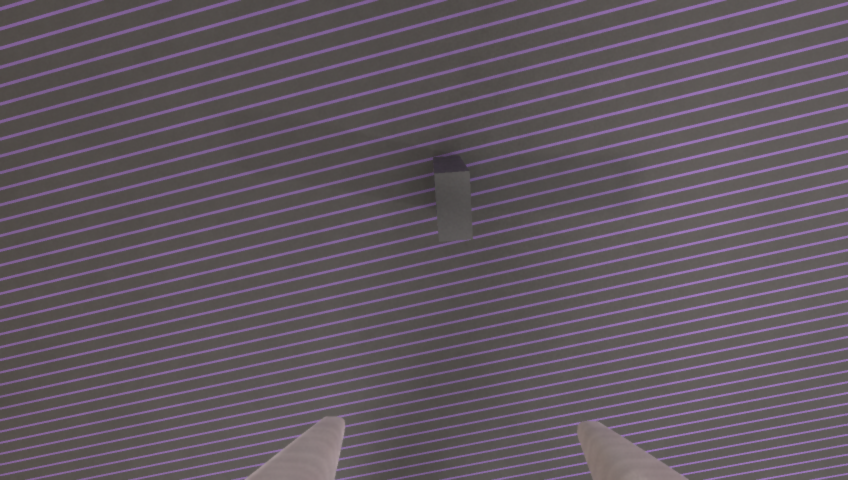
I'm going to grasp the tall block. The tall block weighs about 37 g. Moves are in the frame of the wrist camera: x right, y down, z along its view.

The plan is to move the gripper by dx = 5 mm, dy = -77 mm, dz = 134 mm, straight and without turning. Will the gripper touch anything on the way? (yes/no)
no
